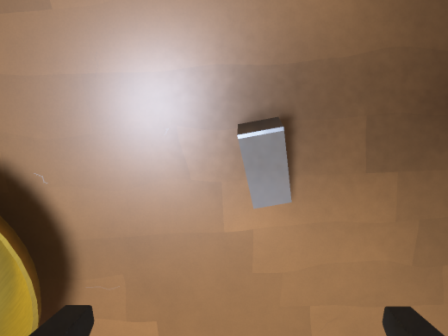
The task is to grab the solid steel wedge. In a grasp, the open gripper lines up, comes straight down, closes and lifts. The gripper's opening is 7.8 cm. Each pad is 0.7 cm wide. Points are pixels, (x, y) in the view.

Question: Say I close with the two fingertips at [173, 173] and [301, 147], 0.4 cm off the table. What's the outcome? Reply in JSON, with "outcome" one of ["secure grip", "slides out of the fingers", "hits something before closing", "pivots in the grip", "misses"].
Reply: {"outcome": "secure grip"}
